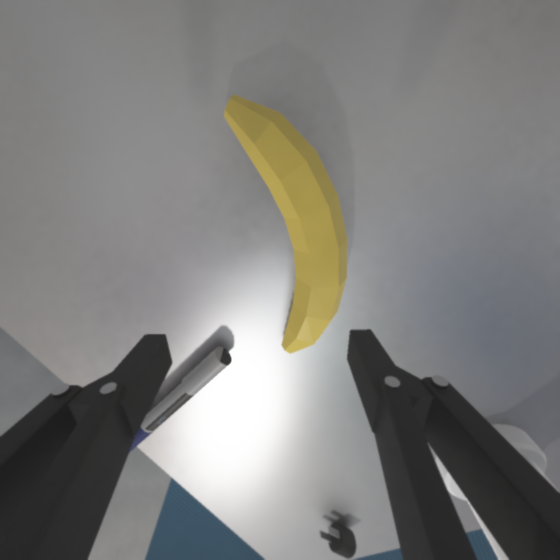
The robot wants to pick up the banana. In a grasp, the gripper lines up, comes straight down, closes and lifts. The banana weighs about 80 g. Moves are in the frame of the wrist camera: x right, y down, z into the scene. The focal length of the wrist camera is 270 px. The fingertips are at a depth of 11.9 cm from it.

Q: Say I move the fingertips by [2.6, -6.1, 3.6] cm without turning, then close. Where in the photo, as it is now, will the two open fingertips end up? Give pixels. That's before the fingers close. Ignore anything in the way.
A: [239, 227] and [376, 224]

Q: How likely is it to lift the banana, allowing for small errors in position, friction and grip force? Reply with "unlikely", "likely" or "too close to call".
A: too close to call
